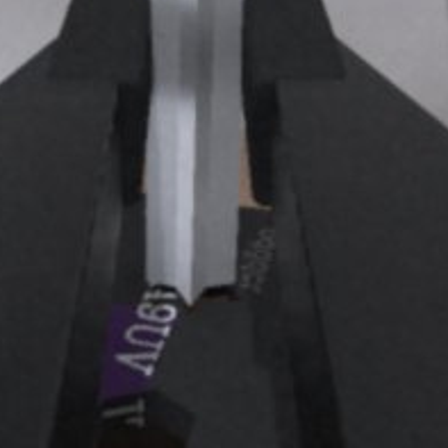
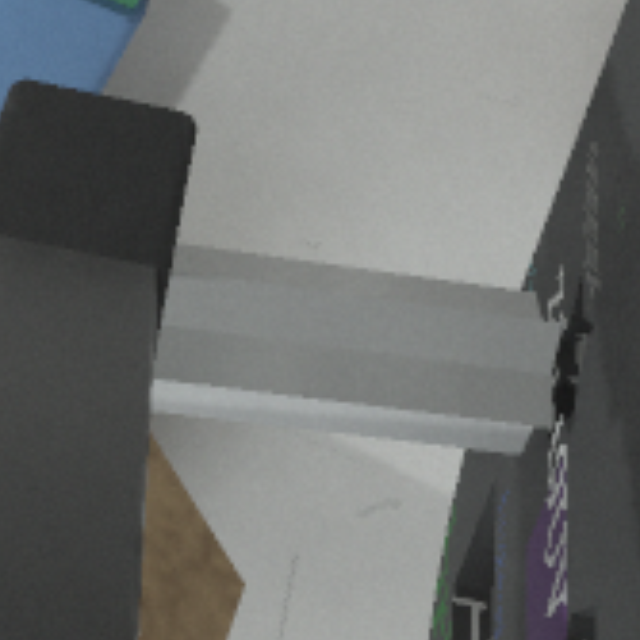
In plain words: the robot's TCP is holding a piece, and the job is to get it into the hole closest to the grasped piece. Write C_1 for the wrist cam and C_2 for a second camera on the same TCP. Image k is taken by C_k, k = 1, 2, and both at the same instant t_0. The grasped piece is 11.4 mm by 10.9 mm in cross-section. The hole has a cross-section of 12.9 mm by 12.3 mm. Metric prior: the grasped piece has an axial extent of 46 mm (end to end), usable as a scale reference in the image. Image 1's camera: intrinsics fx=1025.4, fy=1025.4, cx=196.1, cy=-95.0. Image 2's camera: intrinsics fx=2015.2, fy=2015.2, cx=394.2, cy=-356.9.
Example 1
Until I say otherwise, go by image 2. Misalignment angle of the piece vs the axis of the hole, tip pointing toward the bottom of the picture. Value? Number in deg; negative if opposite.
-4

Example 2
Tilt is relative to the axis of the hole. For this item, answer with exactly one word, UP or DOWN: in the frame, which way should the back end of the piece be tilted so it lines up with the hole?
UP

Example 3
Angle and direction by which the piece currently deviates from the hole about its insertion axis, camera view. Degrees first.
14° counterclockwise

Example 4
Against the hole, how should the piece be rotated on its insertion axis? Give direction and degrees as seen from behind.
Clockwise 14°

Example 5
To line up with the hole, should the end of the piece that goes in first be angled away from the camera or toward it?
toward

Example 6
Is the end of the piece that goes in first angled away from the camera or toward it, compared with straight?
away

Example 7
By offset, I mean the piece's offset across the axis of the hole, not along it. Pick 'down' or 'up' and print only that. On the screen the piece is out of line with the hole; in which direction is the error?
down

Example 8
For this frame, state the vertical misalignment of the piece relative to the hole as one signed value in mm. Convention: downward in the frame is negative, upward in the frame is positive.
-1.2 mm
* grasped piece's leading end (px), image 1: (190, 271)
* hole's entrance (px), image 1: (199, 284)
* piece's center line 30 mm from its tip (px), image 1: (195, 76)
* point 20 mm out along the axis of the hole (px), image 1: (200, 146)
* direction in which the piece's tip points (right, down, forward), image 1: [-0.02, 0.92, 0.39]
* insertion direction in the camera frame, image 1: [0.00, 0.97, 0.24]
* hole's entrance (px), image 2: (569, 362)
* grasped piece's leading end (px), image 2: (536, 373)
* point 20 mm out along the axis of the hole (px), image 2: (304, 305)
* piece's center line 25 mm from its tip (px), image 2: (202, 330)
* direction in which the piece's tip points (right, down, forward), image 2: [0.96, 0.20, 0.21]
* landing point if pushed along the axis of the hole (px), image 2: (566, 379)
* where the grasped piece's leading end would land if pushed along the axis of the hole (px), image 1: (190, 287)
